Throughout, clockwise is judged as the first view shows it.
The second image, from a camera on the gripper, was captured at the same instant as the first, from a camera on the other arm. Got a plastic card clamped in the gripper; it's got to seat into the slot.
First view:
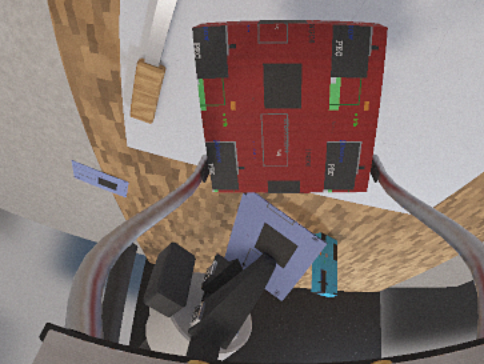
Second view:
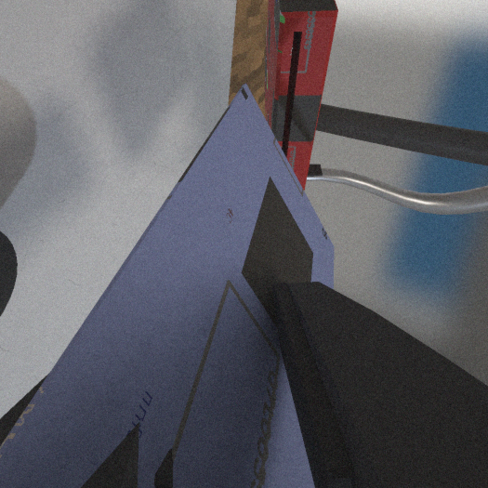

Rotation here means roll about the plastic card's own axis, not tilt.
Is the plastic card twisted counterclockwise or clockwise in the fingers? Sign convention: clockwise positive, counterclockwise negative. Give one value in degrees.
26

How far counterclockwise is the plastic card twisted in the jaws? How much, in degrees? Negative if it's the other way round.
-26
